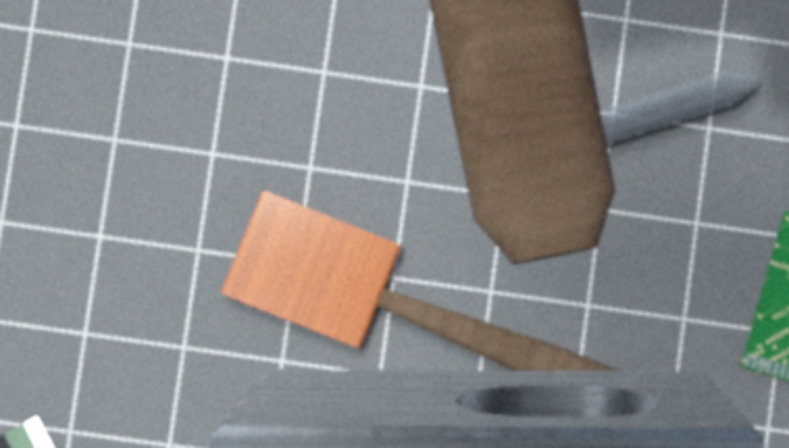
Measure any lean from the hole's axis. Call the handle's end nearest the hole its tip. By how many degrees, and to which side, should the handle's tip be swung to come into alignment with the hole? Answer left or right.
12 degrees, left

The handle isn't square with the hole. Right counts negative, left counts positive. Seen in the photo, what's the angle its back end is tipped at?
12°

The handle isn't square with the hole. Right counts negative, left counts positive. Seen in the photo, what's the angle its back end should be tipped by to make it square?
-12°

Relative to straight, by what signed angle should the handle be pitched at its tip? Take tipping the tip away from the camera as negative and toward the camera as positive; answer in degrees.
-9°

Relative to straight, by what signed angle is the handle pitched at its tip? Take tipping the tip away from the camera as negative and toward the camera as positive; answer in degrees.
+9°

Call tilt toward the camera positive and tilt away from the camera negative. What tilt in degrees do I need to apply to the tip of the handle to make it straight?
-9°
